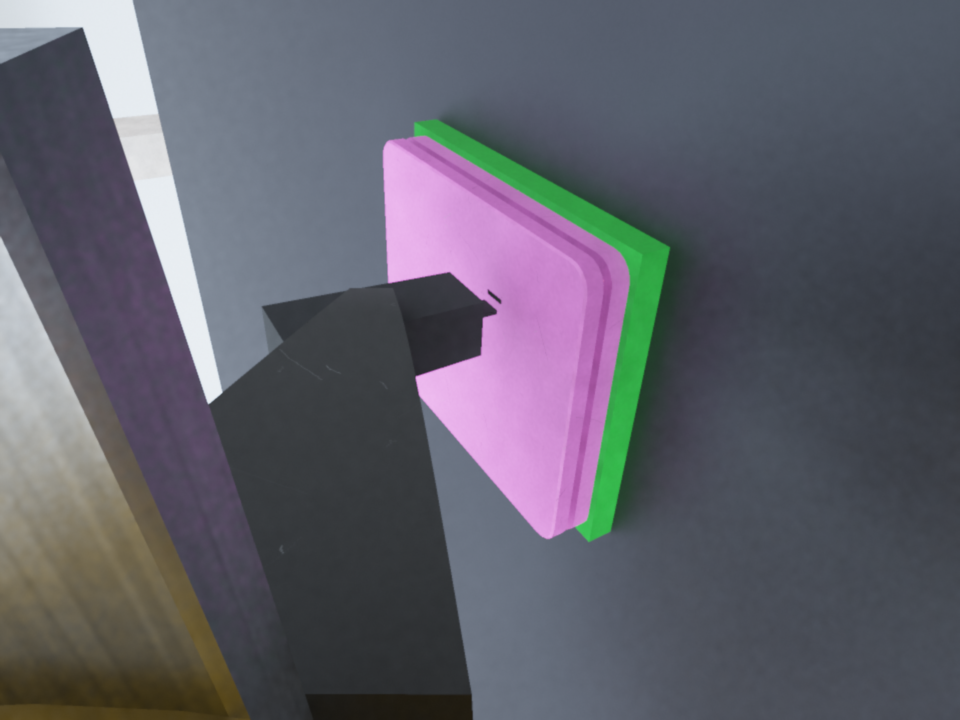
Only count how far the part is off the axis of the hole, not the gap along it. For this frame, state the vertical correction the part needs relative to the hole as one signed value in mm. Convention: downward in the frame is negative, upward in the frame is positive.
+1.5 mm

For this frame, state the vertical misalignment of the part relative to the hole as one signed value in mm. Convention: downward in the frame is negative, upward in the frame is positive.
-1.5 mm

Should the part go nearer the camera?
No
